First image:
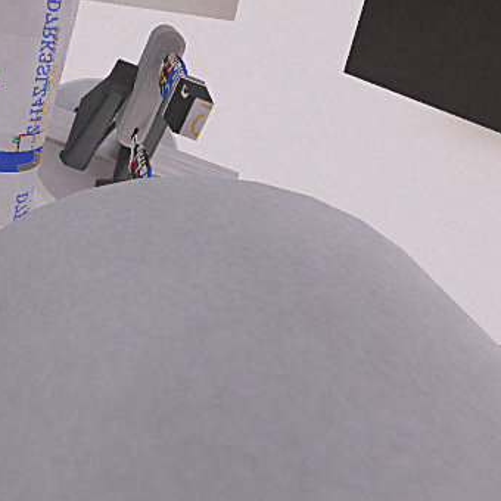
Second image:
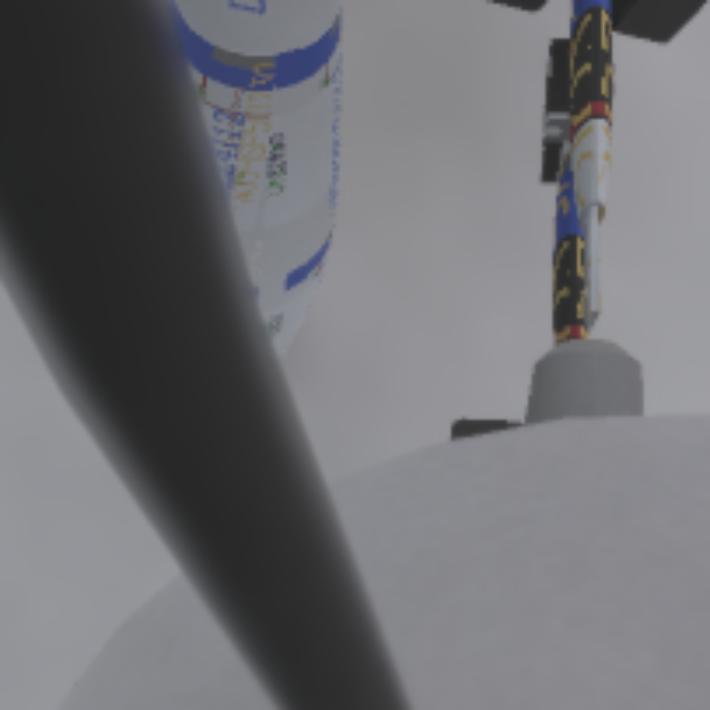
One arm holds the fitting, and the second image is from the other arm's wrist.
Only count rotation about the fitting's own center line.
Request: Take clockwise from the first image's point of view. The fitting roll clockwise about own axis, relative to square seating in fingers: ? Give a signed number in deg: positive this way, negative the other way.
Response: +18
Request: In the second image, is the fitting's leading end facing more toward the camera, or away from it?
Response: Toward
